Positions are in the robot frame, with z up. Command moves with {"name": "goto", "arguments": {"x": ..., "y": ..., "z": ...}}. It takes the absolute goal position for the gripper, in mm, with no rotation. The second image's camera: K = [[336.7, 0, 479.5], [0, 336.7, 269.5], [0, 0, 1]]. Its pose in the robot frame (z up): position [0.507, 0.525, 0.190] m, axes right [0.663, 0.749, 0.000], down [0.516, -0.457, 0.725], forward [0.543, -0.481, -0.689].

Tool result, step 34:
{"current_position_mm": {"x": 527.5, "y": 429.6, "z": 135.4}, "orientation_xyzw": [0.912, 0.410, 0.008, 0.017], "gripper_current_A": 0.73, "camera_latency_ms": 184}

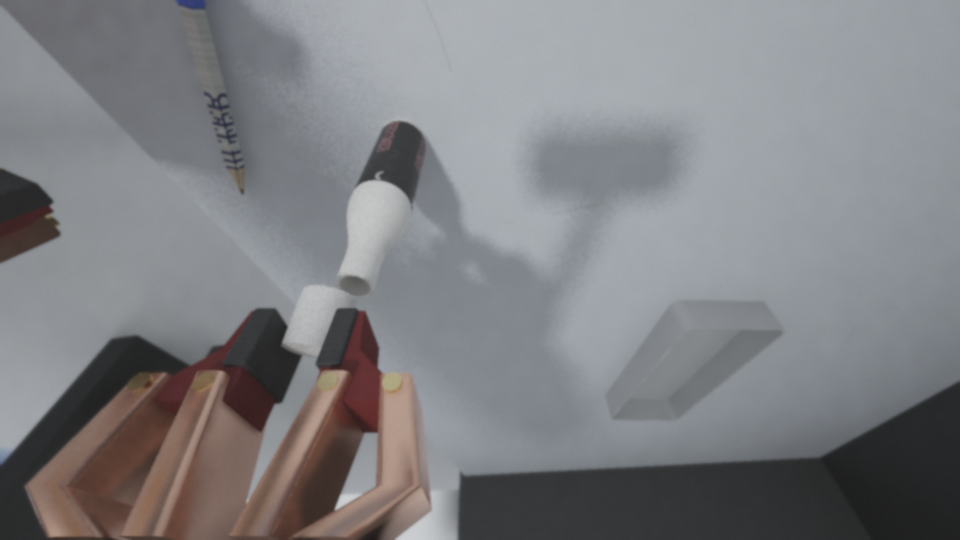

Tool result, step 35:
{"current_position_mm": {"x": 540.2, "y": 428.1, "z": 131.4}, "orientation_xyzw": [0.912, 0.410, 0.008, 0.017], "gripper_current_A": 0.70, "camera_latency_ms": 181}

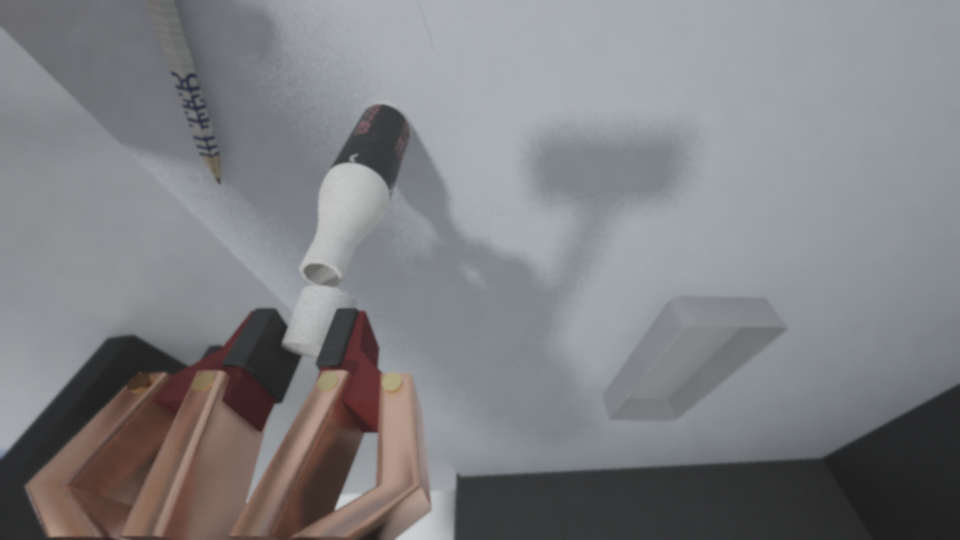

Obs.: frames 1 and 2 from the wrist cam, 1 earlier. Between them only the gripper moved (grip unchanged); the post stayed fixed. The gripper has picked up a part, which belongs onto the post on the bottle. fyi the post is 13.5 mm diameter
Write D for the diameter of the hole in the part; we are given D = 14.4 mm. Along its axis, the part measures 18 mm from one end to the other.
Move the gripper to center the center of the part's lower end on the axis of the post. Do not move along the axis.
{"name": "goto", "arguments": {"x": 534.7, "y": 427.9, "z": 131.4}}

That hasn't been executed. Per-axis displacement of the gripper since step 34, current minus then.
{"x": 12.7, "y": -1.5, "z": -4.0}

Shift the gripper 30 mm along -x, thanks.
{"name": "goto", "arguments": {"x": 510.2, "y": 428.1, "z": 131.4}}
